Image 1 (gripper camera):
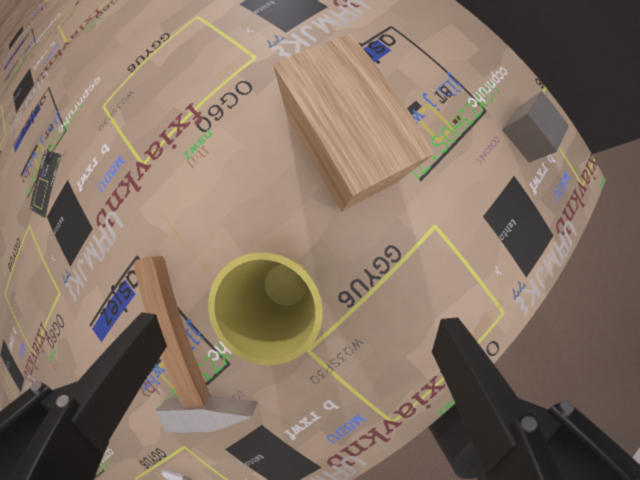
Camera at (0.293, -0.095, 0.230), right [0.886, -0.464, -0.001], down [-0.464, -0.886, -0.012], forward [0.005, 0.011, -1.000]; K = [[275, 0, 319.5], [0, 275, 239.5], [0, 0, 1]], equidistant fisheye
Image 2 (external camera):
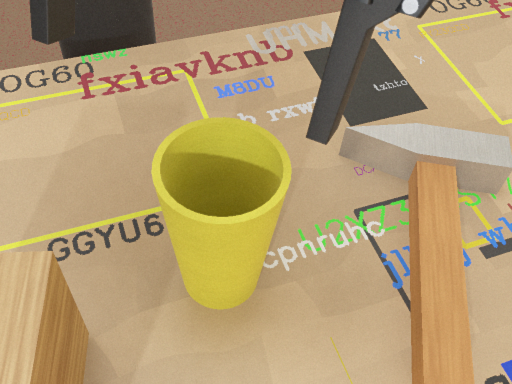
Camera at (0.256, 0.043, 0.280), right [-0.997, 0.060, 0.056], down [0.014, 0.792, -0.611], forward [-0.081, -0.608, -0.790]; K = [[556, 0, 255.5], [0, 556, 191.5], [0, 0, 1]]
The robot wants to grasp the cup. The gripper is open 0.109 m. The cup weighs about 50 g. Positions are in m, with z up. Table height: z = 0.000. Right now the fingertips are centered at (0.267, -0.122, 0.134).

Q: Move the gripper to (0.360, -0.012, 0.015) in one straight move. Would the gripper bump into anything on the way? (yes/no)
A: yes

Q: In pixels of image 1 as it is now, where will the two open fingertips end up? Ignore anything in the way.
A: (280, 118) and (407, 122)

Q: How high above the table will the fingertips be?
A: 0.015 m

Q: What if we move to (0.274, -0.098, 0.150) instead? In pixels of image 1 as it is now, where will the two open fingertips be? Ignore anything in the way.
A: (123, 272) and (445, 276)

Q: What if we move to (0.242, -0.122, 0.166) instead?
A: (78, 375) and (400, 416)
